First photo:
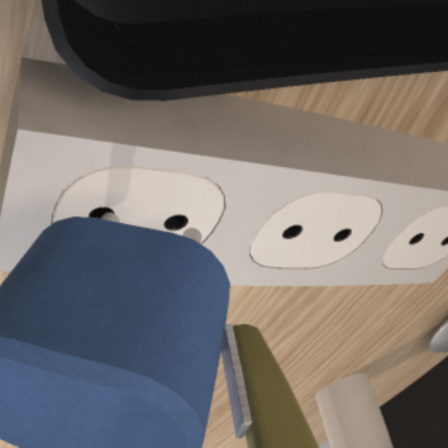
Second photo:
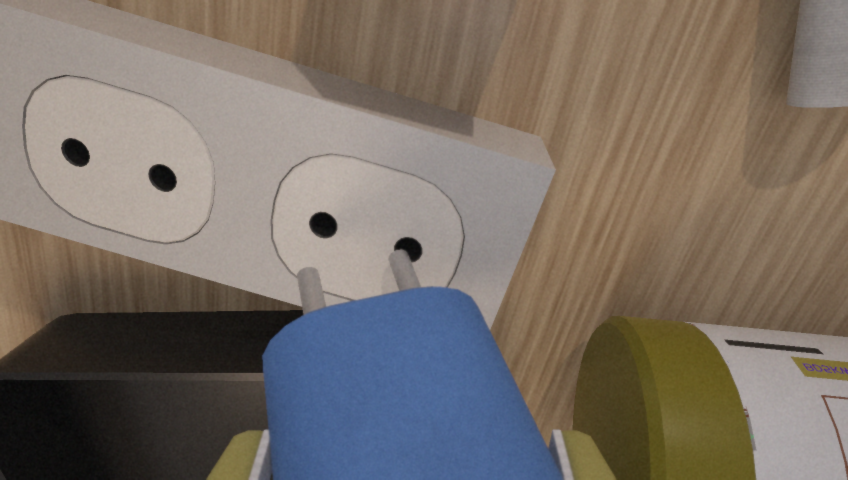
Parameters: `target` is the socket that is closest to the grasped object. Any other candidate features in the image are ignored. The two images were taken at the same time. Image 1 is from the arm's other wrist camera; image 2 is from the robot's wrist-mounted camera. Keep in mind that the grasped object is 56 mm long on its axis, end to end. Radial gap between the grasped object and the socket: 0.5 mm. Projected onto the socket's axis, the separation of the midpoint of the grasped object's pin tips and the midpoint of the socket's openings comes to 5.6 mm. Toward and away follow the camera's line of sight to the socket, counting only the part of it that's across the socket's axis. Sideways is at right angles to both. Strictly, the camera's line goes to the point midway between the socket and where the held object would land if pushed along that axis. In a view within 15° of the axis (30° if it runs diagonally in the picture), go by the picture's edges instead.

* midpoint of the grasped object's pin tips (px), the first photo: (151, 227)
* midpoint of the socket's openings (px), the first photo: (139, 219)
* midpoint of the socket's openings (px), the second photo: (365, 237)
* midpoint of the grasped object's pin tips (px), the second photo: (353, 263)
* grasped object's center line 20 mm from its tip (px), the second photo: (375, 340)
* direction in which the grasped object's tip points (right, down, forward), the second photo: [-0.30, -0.66, 0.69]
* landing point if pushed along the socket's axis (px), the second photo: (359, 252)
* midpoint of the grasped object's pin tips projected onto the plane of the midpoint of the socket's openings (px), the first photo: (147, 209)
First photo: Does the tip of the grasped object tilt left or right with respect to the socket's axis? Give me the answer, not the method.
right
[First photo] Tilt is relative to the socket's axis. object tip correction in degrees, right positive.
-18.8
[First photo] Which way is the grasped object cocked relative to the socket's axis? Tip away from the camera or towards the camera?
away
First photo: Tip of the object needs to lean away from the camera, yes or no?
No
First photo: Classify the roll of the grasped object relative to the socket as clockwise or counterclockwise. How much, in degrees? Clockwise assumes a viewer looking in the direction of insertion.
15.0° counterclockwise
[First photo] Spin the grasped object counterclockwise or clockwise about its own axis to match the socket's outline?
clockwise
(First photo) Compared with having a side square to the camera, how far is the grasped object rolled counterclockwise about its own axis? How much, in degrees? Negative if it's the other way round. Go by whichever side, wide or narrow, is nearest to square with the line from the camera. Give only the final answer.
+14.6
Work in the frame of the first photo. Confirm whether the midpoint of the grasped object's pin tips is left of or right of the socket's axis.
right
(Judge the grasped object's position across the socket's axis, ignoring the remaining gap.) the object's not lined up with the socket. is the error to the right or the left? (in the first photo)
to the right
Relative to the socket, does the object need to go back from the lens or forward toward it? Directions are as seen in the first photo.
Back from the lens, 3 mm.
